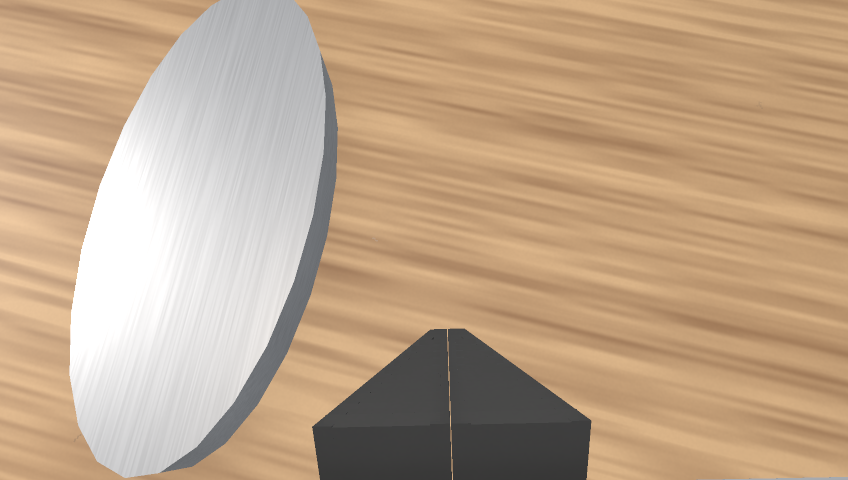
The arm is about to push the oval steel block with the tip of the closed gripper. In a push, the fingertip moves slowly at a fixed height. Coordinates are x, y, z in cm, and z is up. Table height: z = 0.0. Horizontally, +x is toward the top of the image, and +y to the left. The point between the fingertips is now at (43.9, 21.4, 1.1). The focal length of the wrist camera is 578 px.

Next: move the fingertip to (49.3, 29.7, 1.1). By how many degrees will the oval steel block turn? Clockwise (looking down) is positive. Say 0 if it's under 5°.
0

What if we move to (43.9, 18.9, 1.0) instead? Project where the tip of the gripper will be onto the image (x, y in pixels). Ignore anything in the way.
(553, 354)

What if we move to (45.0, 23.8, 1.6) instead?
(349, 309)

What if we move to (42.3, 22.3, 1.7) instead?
(408, 426)

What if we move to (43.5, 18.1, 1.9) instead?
(596, 369)

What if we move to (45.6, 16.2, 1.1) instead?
(658, 284)

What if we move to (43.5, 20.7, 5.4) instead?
(491, 354)
